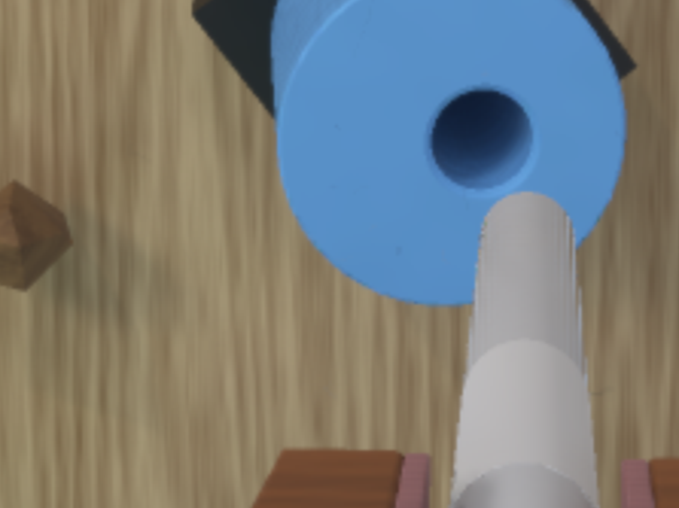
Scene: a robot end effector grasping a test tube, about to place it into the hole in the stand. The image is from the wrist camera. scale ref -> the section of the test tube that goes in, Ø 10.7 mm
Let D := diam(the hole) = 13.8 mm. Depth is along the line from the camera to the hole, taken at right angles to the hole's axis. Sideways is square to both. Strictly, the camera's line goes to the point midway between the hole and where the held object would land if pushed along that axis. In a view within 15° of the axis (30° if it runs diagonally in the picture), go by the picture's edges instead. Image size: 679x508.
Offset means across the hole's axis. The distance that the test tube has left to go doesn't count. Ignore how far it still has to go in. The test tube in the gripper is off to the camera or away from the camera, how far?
To the camera, 1 mm.
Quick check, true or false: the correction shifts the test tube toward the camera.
False
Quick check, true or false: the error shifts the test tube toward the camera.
True
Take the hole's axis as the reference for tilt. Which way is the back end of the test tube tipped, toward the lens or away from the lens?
Toward the lens
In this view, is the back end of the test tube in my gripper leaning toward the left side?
Yes
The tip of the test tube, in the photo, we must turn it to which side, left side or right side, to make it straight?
left
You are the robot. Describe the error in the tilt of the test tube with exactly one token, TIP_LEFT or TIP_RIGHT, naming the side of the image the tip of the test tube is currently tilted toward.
TIP_RIGHT
